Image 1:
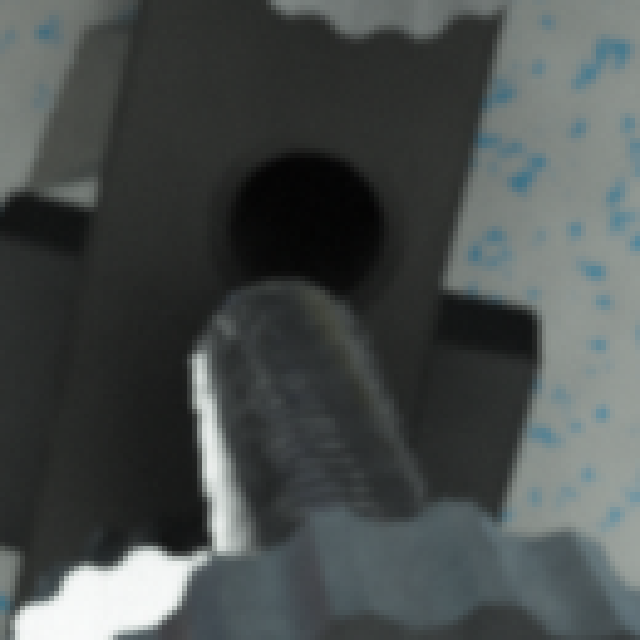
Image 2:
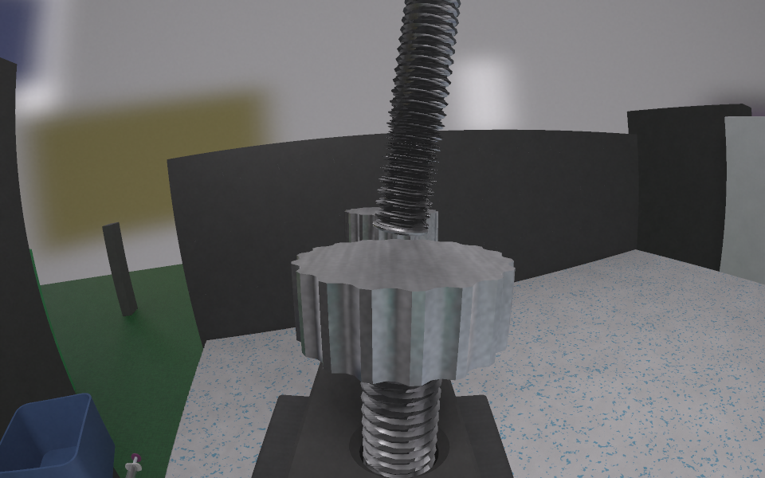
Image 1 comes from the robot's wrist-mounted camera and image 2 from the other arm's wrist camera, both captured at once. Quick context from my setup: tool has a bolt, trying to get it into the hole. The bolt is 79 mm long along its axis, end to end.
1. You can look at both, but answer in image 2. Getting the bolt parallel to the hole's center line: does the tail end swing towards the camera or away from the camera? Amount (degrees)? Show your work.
If it were straight, the bolt would be seen about 82° from end-on
It's seen about 80° from end-on
Its tail end leans 82 - 80 = 2° towards the camera, so its tip points away from the camera
Final answer: Away, 2°
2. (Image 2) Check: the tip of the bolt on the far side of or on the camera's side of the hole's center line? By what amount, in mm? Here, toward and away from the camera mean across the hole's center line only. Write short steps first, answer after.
Tip at (400, 230), hole at (393, 353)
Gap along the axis ≈ 30.5 mm
Pushed straight in, it lands at (398, 361)
Its miss has a component of 8.1 px towards the camera
Scale that way ≈ 1.97 px/mm
Offset = 8.1 / 1.97 = 4.1 mm
Final answer: Camera's side, 4.1 mm
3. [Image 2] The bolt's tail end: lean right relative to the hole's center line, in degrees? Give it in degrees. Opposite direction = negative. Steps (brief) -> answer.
Tip at (400, 230)
30 mm back along its center line: (421, 86)
If it were straight, that would be at (400, 86)
The difference has a component of 20.7 px right
At about 4.89 px/mm, that's 20.7 / 4.89 = 4.2 mm
Its tail end leans asin(4.2 / 30) = 8° that way, so its tip points left
Final answer: 8
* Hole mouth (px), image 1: (305, 231)
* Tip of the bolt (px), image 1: (283, 360)
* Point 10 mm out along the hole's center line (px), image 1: (298, 251)
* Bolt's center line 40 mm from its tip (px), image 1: (337, 574)
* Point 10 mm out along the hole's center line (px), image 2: (394, 315)
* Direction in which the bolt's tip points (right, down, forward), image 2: [-0.14, 0.97, 0.21]
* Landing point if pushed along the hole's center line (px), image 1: (306, 282)
